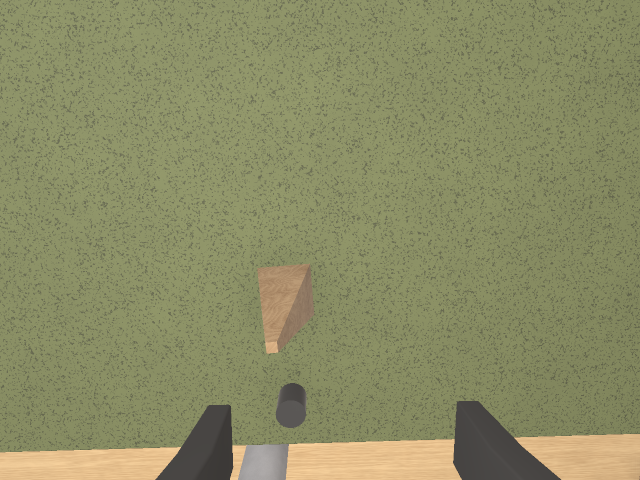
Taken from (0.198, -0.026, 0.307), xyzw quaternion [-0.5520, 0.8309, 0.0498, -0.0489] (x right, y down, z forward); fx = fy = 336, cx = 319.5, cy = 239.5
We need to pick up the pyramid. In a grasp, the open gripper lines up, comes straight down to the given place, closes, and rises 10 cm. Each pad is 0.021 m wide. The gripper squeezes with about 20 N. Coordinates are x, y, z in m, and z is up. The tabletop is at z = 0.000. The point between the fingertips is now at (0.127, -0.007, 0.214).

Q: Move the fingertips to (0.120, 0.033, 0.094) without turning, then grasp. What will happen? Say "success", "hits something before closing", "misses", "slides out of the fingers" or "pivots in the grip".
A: success

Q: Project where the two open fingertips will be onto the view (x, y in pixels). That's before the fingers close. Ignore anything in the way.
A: (224, 338) and (327, 337)
